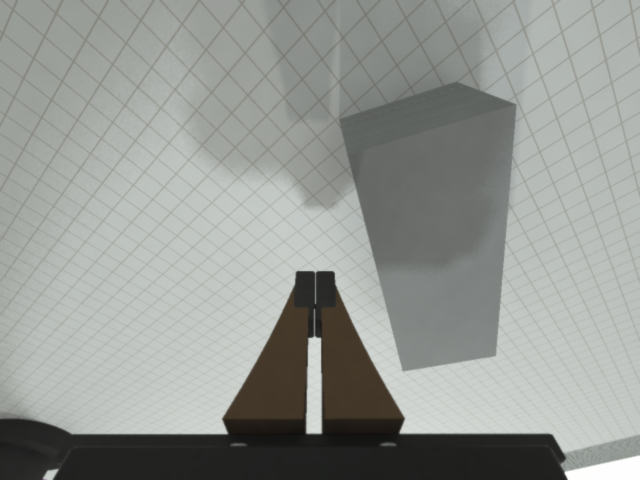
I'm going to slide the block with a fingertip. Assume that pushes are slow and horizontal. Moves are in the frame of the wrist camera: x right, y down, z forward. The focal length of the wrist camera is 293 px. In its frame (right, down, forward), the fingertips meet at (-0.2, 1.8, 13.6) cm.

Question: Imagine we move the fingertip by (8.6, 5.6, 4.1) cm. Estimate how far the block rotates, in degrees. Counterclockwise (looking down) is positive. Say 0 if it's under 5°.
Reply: 22

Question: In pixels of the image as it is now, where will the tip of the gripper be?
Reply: (457, 362)

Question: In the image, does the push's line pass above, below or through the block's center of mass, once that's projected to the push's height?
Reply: Below it

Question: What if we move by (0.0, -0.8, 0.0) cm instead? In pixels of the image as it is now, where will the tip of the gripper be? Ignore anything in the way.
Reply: (315, 262)

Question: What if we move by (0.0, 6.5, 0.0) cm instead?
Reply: (315, 419)

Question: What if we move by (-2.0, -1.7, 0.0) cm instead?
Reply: (271, 242)
